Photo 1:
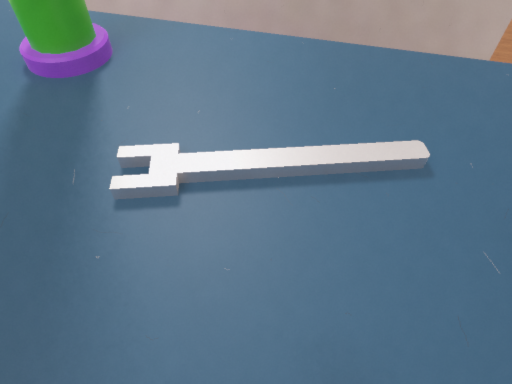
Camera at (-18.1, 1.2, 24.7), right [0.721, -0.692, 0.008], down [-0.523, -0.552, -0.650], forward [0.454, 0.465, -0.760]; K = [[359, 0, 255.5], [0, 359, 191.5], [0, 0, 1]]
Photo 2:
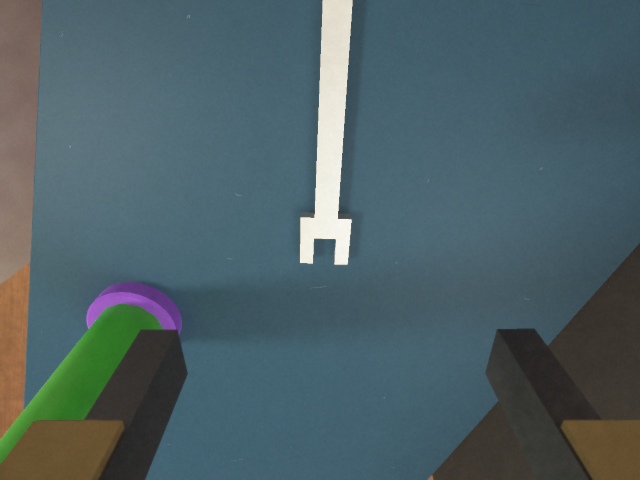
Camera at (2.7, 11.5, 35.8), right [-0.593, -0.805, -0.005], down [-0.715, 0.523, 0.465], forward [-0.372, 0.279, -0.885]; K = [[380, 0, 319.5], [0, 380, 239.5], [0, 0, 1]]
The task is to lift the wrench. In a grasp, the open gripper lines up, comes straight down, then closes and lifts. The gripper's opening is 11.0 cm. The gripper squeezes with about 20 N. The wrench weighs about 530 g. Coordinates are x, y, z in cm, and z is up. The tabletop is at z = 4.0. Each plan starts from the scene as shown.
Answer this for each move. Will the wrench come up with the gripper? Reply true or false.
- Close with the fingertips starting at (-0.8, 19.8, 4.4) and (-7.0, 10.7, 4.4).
true
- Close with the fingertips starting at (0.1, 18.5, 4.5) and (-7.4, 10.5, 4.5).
true
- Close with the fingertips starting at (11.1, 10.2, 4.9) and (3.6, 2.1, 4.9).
false
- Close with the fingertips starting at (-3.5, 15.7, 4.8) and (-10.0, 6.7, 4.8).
false
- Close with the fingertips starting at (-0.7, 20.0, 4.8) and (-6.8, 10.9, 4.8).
true
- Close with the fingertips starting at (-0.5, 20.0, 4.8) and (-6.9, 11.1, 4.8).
true
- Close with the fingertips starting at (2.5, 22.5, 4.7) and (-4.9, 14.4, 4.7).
true
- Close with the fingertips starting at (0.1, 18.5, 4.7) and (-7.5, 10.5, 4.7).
true
